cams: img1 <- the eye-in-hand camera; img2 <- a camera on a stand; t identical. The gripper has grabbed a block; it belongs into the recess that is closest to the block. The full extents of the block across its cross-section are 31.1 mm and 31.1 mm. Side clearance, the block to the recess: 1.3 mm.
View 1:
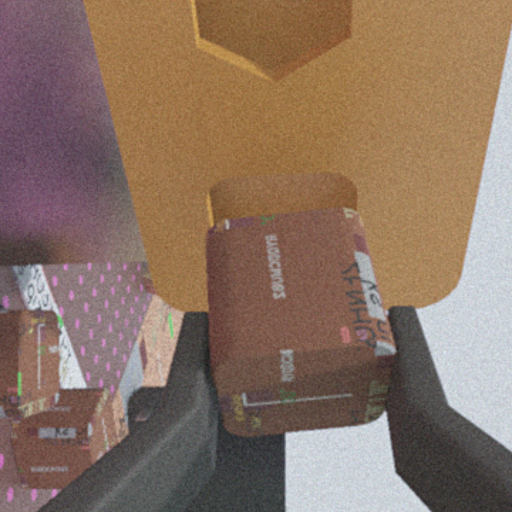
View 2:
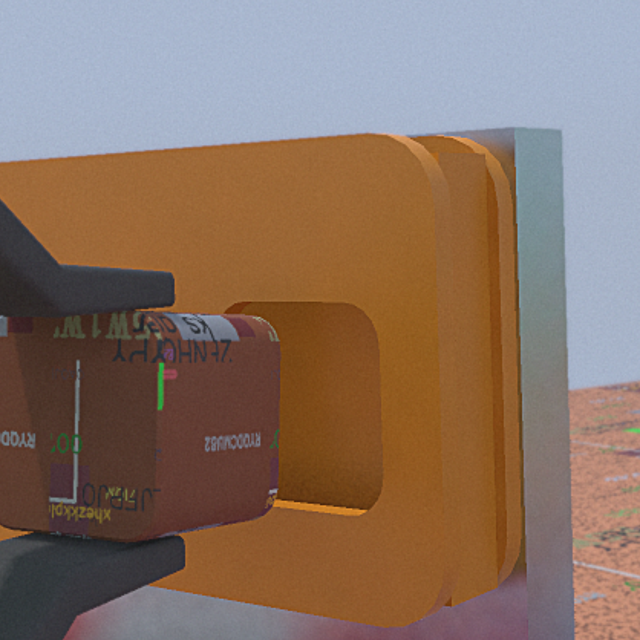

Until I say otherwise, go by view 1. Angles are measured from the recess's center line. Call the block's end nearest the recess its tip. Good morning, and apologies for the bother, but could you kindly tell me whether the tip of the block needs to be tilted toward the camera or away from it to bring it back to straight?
Away
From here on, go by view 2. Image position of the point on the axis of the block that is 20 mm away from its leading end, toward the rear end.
(116, 419)
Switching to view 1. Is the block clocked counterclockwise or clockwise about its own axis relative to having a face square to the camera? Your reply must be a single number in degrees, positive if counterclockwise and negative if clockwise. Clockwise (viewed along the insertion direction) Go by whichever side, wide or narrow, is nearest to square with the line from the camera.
-4
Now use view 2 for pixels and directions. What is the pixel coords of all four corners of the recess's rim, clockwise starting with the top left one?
(213, 301), (377, 302), (384, 519), (221, 500)
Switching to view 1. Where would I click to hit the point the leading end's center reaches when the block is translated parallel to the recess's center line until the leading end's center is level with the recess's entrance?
(283, 212)
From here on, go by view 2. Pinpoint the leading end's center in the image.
(195, 414)
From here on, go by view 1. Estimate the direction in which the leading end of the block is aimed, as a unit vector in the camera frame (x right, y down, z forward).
[-0.05, -0.76, 0.64]
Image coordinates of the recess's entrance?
(283, 233)
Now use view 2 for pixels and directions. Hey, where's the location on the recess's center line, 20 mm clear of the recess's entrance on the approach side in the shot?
(213, 422)
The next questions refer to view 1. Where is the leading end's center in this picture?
(284, 262)
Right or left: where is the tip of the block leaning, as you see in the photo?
left
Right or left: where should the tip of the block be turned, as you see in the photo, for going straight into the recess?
right
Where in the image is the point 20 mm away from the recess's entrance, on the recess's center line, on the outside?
(284, 294)
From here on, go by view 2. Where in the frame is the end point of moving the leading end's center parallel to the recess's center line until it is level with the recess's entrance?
(265, 401)
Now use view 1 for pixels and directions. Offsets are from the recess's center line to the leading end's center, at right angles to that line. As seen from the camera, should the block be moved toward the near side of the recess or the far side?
far
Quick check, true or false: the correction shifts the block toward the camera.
False
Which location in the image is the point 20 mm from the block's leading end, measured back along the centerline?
(296, 343)
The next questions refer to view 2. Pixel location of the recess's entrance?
(295, 406)
